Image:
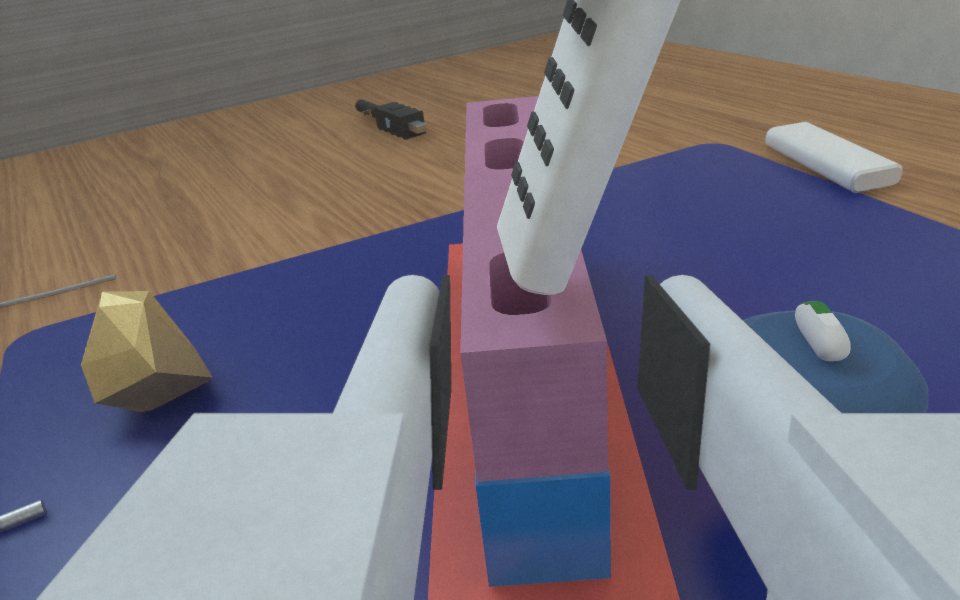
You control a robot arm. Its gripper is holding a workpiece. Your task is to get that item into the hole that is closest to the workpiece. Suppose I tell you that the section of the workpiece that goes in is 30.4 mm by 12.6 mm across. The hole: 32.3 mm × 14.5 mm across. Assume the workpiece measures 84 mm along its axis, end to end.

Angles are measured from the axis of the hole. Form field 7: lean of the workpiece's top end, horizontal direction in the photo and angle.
Right, 21°
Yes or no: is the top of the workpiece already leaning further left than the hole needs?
no
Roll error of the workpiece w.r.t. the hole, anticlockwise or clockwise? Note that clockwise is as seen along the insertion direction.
Anticlockwise
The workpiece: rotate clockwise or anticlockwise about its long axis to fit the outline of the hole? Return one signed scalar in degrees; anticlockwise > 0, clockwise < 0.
-7
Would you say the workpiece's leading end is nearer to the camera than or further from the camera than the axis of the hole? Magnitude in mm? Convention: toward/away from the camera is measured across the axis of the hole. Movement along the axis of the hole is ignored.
10 mm nearer
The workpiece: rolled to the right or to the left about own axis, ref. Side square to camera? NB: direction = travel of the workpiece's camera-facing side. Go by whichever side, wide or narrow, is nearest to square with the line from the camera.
Right
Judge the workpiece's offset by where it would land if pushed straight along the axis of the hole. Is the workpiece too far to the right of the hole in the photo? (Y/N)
Y
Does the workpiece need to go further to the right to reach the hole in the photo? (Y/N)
N
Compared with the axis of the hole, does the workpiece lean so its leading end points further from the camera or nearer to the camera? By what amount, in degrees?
2 degrees further
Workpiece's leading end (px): [527, 260]
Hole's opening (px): [519, 280]
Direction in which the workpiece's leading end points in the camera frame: [-0.27, 0.81, 0.53]
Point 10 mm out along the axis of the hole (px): [516, 244]
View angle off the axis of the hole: 61 degrees
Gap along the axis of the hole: 11 mm
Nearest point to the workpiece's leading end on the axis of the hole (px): [516, 242]
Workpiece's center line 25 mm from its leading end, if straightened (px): [520, 156]
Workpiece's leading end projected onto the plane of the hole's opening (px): [530, 299]
